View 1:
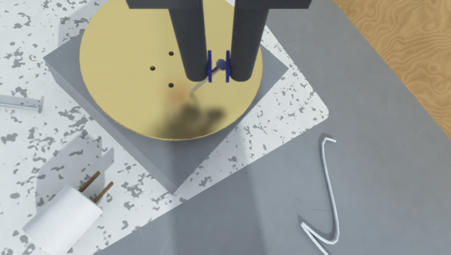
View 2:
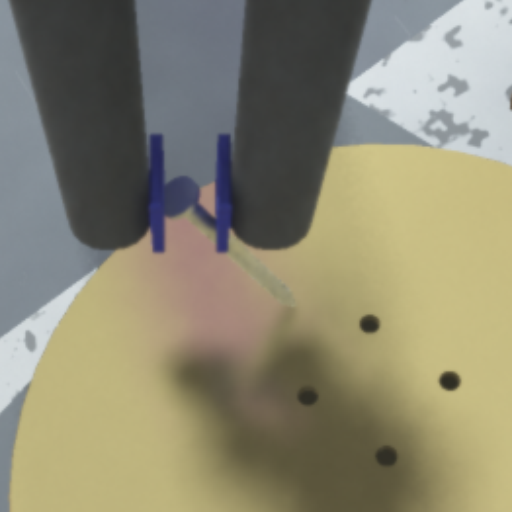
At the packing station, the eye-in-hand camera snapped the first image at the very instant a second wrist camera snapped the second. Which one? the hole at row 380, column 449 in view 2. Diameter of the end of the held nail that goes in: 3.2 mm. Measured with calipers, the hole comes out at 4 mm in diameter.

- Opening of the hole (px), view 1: (152, 68)
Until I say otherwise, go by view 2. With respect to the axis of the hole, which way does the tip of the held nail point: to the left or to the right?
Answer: Right
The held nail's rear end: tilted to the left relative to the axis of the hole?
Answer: Yes
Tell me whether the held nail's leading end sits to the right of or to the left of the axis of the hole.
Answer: Left
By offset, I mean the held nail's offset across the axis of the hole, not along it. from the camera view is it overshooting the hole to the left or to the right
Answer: to the left
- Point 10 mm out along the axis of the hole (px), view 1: (151, 61)
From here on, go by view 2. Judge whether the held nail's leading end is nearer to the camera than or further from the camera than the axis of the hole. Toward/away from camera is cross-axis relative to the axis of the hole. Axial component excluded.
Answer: Further
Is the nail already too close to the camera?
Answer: No
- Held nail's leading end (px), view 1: (190, 92)
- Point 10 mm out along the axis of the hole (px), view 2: (456, 362)
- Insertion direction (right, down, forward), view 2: [0.17, 0.30, 0.94]
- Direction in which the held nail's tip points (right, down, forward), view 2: [0.50, 0.28, 0.82]
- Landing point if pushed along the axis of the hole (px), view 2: (295, 306)
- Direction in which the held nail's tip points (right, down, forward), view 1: [-0.50, 0.24, 0.83]
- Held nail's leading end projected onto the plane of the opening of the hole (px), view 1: (190, 92)
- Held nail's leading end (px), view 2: (295, 305)
